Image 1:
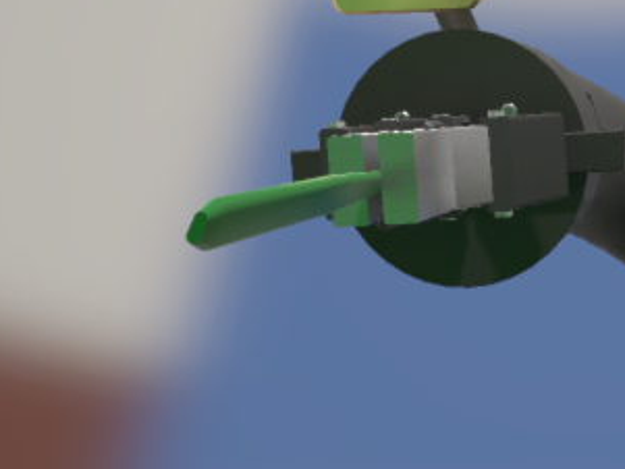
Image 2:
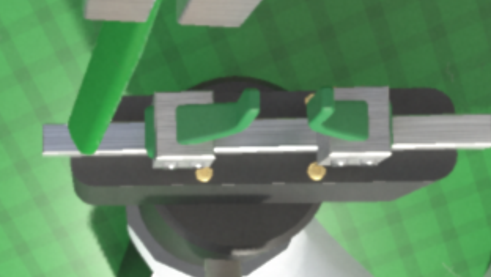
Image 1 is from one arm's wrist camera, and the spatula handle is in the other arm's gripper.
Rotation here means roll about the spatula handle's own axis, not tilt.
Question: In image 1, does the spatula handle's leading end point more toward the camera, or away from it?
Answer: Toward
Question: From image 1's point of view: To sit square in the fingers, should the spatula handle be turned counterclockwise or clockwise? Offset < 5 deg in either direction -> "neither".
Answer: Counterclockwise
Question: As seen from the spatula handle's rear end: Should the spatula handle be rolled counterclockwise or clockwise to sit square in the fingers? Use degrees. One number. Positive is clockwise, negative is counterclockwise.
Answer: 30.0
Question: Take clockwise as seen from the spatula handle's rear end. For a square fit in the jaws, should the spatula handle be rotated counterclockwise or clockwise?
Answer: Clockwise
